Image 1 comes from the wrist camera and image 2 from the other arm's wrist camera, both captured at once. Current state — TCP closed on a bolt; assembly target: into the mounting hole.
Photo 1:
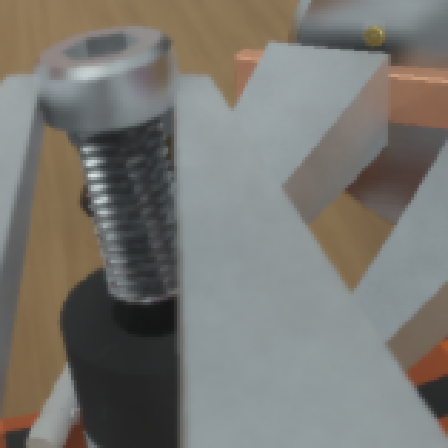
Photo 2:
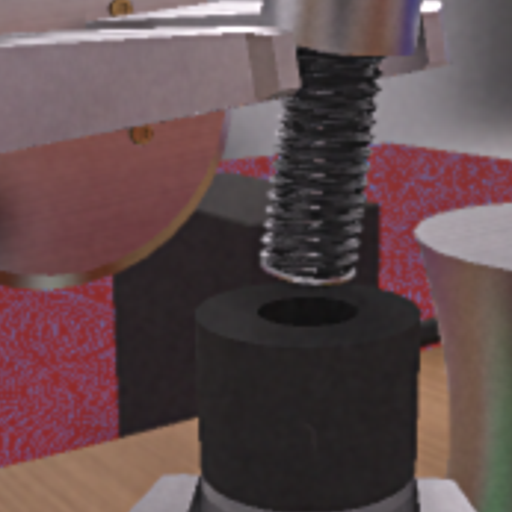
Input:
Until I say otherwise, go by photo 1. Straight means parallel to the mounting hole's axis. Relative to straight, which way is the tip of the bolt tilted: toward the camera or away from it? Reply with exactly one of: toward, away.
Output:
toward

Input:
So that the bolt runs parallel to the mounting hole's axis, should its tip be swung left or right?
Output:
Left

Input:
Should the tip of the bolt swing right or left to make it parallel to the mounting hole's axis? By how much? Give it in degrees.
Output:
Left, 3 degrees

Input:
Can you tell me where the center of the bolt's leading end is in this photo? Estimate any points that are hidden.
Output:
[151, 283]

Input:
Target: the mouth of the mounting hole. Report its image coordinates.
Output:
[156, 308]

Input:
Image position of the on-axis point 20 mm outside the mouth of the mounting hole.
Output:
[135, 176]

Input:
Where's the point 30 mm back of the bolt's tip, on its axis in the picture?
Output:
[101, 52]

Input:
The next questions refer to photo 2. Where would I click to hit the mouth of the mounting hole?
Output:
[307, 311]

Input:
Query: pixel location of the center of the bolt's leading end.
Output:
[307, 270]

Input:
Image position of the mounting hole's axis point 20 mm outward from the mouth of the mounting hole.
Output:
[307, 119]

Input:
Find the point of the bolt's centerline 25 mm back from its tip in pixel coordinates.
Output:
[338, 29]

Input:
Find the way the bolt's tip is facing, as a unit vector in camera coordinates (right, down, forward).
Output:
[-0.12, 0.98, 0.18]

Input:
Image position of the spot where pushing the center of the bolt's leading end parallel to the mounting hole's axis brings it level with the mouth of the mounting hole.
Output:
[307, 310]

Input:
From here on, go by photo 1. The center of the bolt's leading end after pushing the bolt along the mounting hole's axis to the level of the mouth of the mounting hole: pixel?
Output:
[155, 309]
